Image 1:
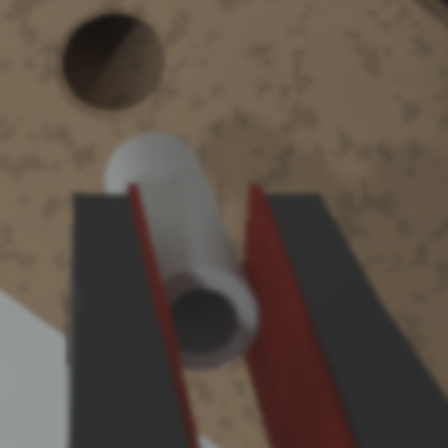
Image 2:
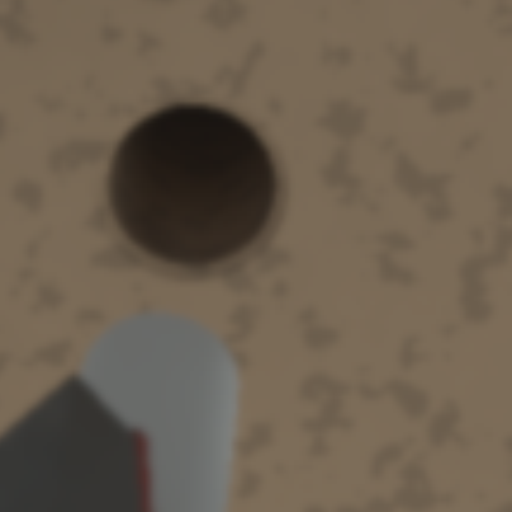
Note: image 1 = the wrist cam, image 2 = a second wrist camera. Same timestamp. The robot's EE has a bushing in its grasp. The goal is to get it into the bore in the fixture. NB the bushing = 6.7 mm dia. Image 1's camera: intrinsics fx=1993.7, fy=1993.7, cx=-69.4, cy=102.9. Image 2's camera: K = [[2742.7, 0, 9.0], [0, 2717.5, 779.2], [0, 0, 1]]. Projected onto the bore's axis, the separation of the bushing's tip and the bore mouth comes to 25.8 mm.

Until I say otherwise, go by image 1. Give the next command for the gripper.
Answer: It's lined up and straight, so guide it straight in.
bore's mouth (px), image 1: (114,64)
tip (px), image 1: (153,177)
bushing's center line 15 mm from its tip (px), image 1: (181,262)
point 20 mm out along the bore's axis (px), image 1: (143,146)
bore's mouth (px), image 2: (190,189)
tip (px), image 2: (158,386)
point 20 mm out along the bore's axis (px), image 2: (164,338)
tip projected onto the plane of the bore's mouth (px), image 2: (194,187)
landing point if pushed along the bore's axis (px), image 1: (114,66)
